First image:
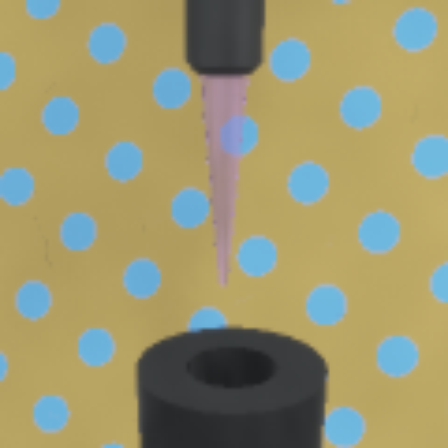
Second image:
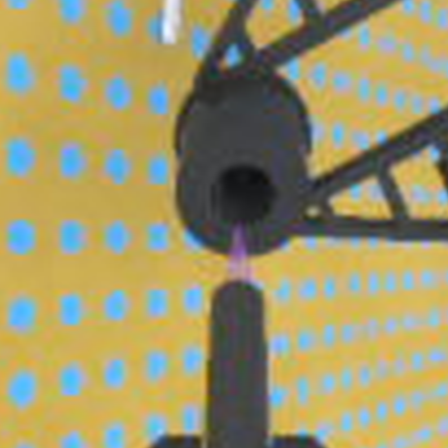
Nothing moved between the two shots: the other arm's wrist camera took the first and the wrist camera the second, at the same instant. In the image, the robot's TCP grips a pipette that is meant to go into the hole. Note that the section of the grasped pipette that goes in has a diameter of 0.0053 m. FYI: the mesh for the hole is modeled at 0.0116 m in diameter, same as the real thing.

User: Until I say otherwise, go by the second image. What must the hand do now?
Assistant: It's lined up and straight, so slide it straight in.
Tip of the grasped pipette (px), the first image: (223,283)
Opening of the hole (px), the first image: (231,366)
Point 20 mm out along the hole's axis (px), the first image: (234,209)
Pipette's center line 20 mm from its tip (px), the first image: (224,110)
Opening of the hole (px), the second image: (243,196)
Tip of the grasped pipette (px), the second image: (237,231)
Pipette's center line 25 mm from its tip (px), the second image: (237,304)
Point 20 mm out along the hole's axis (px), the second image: (243,246)
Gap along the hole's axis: 10.4 mm
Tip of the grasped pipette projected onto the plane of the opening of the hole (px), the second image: (237,205)
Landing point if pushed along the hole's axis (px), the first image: (222,360)
